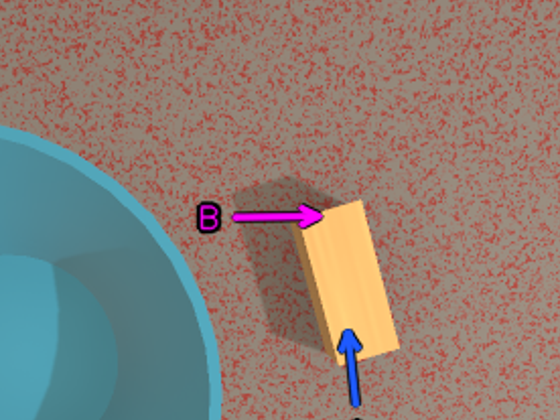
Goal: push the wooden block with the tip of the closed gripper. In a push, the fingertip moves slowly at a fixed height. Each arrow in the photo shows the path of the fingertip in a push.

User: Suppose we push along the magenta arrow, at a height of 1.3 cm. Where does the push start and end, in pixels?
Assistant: From (235, 217) to (318, 216)

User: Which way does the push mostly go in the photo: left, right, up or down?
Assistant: right

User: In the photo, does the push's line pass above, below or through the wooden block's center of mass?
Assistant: Above it

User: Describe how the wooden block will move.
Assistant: It slides, and turns clockwise by about 25° (seen from above).
